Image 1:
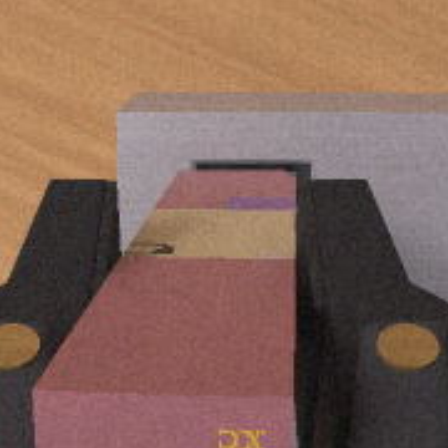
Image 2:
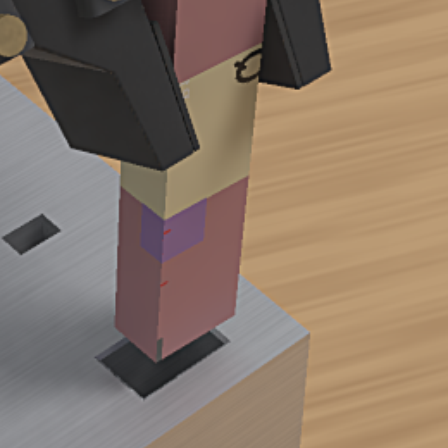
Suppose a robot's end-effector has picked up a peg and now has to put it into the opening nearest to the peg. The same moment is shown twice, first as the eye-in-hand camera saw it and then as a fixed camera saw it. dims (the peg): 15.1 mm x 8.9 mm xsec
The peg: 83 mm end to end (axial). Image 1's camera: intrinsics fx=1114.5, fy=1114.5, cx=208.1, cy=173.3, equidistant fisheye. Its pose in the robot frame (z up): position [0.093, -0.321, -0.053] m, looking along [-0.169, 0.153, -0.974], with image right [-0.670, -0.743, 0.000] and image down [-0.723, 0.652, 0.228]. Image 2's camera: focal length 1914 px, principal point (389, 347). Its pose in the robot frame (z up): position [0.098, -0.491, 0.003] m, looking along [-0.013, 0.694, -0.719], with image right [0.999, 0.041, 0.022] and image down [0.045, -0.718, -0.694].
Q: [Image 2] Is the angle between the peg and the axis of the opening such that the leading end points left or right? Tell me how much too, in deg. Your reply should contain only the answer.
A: Left, 3 deg
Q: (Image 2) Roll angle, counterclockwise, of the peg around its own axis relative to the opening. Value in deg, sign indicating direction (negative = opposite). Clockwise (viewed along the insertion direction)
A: 0
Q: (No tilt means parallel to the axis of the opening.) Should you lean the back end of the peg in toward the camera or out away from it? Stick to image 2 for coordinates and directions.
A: toward
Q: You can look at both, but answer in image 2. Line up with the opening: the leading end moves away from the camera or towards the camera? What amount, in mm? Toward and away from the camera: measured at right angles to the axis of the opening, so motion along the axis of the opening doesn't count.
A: Towards, 1.5 mm
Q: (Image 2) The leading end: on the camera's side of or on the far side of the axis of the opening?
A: Far side
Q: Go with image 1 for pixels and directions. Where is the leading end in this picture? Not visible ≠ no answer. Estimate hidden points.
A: (237, 204)
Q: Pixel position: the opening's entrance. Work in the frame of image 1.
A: (253, 199)
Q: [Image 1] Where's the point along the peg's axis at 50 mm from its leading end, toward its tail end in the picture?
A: (207, 310)
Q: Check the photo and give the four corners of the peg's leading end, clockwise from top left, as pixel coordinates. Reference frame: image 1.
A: (179, 169), (295, 171), (294, 238), (180, 236)
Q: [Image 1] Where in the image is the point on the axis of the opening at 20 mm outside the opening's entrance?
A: (260, 225)
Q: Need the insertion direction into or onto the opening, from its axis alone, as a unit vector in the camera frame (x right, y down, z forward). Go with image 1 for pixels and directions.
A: [0.00, -0.13, 0.99]
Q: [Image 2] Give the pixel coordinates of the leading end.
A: (175, 321)
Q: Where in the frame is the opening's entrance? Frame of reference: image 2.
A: (163, 349)
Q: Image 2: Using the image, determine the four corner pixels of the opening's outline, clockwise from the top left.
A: (100, 357), (182, 304), (225, 341), (143, 396)
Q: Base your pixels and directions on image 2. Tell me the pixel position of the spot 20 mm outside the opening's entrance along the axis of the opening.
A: (163, 255)
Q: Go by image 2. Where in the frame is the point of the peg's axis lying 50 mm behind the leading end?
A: (194, 41)
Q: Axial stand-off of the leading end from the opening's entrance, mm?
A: 4.5 mm
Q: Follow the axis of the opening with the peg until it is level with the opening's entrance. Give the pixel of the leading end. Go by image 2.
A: (175, 341)
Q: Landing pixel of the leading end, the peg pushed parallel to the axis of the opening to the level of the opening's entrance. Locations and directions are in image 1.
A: (236, 198)
